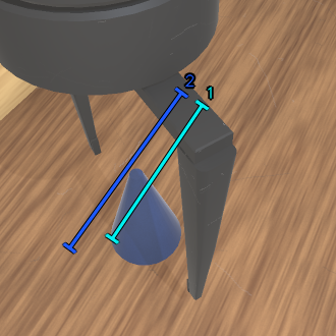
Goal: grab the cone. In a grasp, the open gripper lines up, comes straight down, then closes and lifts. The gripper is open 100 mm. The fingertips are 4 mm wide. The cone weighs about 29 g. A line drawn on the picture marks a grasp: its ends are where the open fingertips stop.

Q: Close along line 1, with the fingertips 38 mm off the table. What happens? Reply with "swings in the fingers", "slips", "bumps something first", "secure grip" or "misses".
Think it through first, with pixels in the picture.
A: Open fingertips: [112, 238] and [202, 105]
Way in: clear.
The fingers overlap it by 22 mm from their tips.
Width at the pads: 18 mm
Once gripped, the pads press on it about 15° from head-on.
Weight: about 29 g
Center of mass: [143, 217], 0 mm horizontally from the middle of where it's gripped
The pads can hold that.
Answer: secure grip
